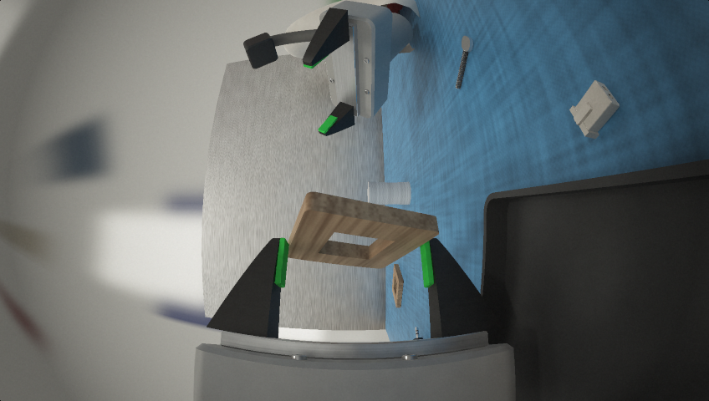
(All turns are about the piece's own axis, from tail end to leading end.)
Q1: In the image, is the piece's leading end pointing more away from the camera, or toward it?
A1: Away
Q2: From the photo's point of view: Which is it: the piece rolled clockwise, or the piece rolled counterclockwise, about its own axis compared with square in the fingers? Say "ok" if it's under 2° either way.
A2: Clockwise
